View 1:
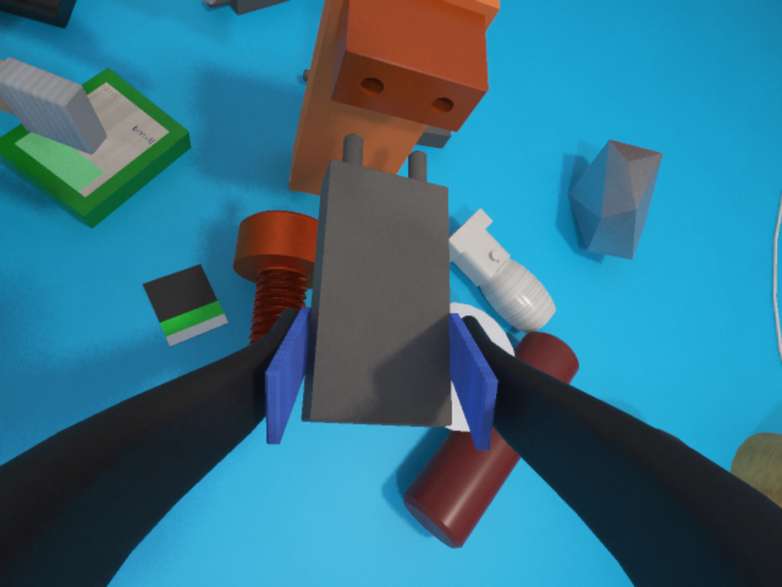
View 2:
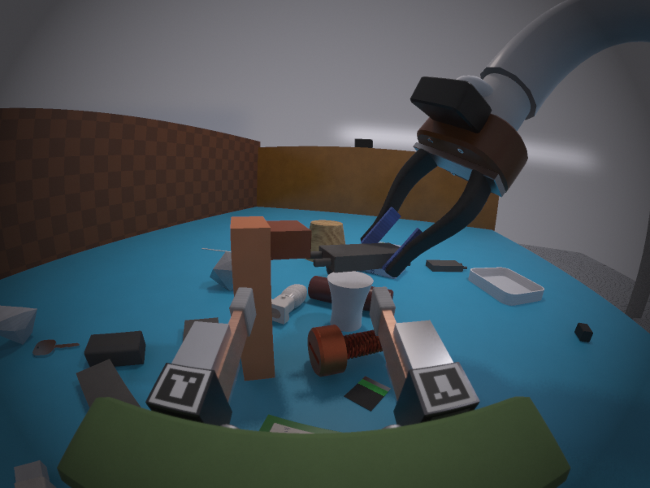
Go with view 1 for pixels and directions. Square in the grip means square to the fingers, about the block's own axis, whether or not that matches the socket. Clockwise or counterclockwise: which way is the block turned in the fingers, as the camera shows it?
clockwise
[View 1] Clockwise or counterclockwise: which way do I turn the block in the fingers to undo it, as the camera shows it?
counterclockwise
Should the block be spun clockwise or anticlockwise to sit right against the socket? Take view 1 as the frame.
anticlockwise
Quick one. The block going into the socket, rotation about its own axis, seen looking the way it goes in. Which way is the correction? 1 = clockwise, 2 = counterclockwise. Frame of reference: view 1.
2
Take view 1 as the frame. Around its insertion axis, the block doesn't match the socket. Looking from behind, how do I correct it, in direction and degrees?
Counter-clockwise by 2.1°
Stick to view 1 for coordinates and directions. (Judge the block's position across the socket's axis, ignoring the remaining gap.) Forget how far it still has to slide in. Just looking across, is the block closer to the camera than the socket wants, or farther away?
farther away
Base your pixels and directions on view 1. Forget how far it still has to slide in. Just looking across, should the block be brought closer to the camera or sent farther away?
closer
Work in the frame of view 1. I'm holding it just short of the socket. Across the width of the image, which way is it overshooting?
To the left.
